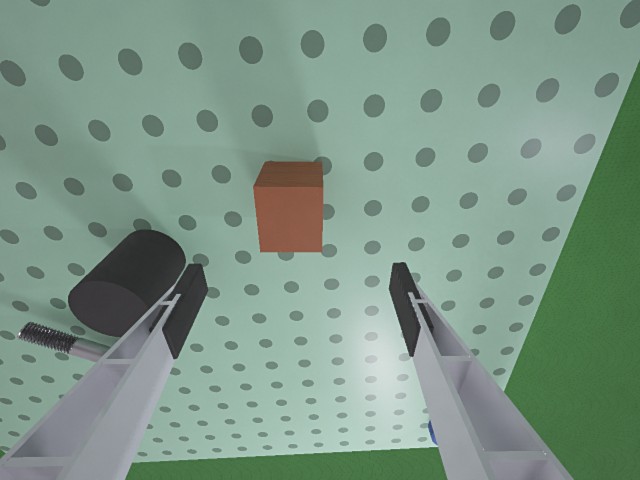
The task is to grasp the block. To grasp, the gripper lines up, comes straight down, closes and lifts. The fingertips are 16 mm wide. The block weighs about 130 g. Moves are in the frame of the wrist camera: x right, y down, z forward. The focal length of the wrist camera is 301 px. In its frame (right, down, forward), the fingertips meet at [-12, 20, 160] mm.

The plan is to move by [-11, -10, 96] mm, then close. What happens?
The fingers miss it, and close on air.

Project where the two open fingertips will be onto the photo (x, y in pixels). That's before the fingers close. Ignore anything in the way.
[235, 251] and [350, 250]

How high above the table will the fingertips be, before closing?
34 mm

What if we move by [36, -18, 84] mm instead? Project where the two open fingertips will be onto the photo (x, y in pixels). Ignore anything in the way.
[289, 242] and [410, 241]

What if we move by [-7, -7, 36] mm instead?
[216, 259] and [367, 258]

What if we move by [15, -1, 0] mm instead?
[233, 274] and [418, 273]

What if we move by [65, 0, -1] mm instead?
[327, 277] and [513, 276]

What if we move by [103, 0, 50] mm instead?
[380, 268] and [520, 267]

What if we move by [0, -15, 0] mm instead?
[205, 249] and [390, 248]

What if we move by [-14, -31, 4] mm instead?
[182, 219] and [363, 218]
